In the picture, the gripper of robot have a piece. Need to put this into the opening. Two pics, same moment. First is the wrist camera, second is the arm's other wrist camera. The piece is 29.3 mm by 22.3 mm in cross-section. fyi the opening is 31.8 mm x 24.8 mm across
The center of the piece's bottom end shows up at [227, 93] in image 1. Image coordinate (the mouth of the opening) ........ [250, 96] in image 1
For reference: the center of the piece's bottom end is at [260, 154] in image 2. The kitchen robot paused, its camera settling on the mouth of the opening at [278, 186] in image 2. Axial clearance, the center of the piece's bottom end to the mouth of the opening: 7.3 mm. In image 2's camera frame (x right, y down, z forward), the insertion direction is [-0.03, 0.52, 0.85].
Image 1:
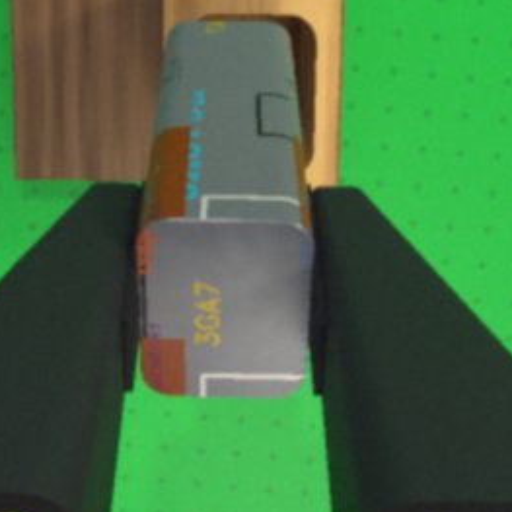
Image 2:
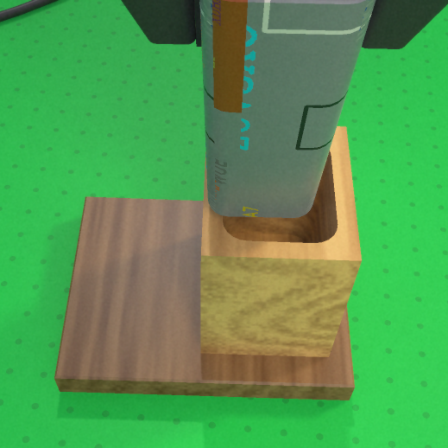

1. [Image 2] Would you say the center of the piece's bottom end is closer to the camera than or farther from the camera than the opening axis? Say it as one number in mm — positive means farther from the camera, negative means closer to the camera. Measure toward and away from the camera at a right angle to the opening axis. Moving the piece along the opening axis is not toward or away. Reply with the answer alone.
+1
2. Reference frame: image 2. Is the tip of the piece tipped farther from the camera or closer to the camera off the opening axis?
farther
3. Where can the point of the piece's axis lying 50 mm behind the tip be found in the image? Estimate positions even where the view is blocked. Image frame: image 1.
[225, 261]
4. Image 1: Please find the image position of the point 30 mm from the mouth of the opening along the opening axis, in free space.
[258, 132]
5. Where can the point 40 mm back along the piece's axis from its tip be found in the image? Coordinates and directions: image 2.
[276, 22]
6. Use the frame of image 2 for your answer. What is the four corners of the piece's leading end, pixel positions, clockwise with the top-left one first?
[211, 93], [312, 96], [313, 218], [207, 216]
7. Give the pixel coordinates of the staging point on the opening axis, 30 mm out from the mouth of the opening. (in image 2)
[295, 70]
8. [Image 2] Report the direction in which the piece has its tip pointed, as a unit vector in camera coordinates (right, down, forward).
[0.00, 0.25, 0.97]
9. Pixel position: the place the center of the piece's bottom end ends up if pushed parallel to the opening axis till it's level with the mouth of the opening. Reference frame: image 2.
[258, 179]
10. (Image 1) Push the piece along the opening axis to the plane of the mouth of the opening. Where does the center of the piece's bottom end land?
[226, 86]
